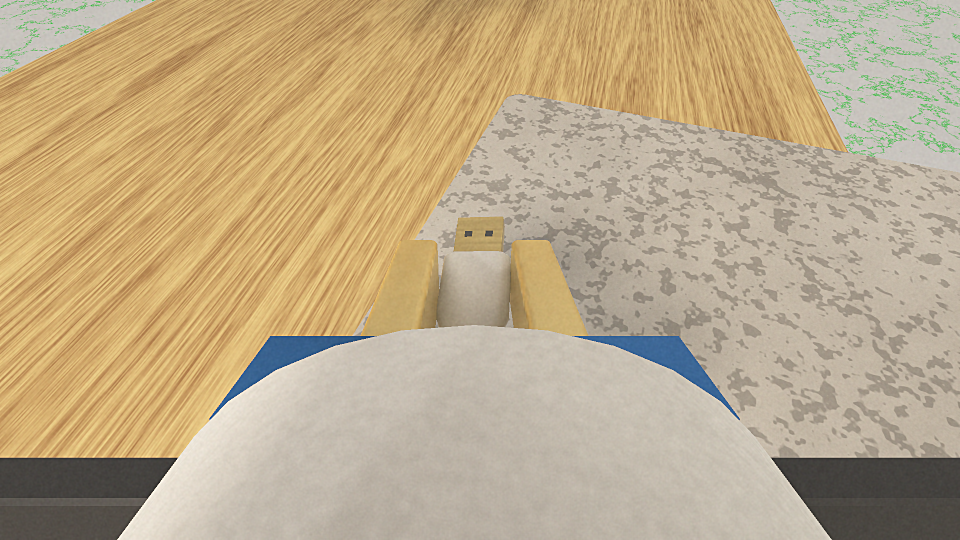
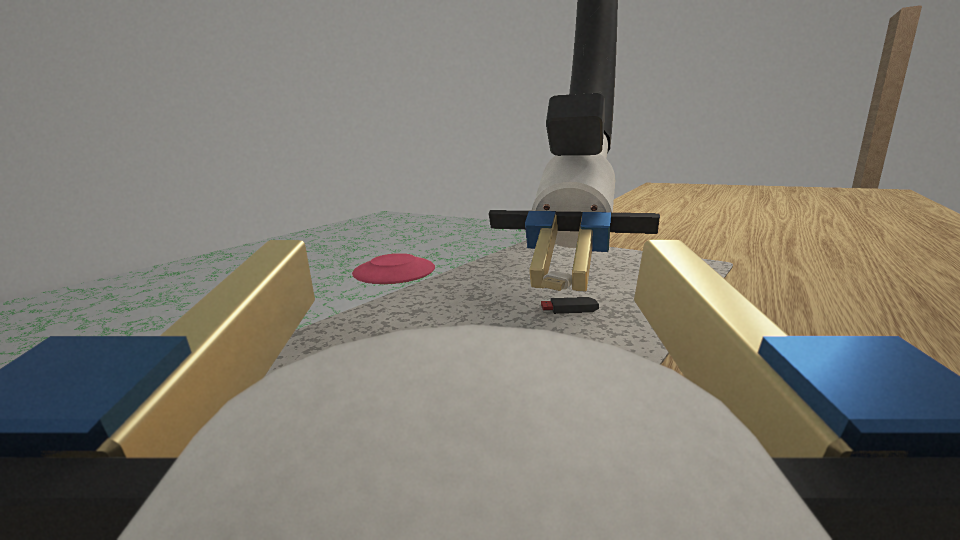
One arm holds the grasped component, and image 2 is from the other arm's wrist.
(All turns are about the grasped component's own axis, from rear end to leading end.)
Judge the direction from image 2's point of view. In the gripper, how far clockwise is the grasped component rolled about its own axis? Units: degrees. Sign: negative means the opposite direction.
8
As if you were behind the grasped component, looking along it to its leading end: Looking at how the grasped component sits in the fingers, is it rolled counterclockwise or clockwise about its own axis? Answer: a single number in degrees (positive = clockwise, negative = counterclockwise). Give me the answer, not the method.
-8
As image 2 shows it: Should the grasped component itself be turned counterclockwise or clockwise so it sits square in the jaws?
Counterclockwise
